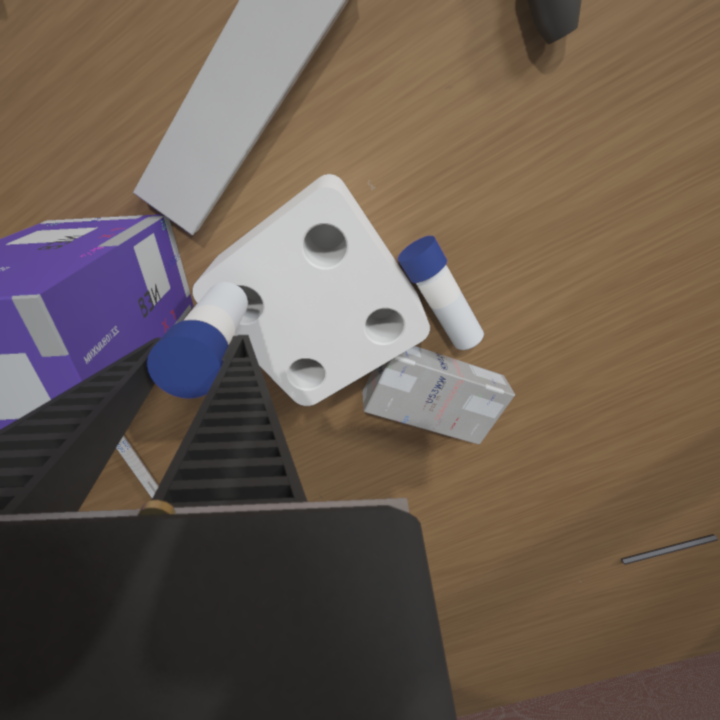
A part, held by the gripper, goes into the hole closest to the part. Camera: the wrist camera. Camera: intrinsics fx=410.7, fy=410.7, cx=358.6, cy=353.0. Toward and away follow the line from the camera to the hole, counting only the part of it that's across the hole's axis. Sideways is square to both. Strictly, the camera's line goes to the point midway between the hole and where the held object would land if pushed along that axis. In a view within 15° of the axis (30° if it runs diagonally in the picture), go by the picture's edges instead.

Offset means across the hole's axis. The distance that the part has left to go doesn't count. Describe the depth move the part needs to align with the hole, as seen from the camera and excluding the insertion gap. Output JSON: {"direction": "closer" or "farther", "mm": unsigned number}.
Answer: {"direction": "farther", "mm": 3.2}
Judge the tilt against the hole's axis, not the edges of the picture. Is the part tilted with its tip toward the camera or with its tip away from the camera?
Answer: It's tilted 6° with its tip away from the camera.
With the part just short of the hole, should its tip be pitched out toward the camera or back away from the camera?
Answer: Out toward the camera
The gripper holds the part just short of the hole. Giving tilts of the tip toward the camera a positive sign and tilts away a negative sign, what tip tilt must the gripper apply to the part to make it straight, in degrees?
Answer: +6°
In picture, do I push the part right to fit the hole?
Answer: Yes
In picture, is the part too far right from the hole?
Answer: No
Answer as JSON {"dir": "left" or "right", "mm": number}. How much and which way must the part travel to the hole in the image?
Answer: {"dir": "right", "mm": 6.1}
